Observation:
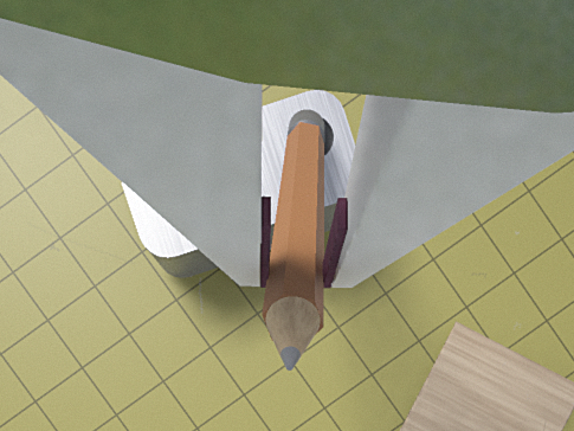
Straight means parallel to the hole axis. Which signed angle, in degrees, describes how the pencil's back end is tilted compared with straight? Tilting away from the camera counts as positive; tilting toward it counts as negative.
-35°
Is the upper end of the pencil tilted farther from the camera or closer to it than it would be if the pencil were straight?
closer
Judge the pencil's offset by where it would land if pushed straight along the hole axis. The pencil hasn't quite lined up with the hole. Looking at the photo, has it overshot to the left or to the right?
It has overshot to the left.
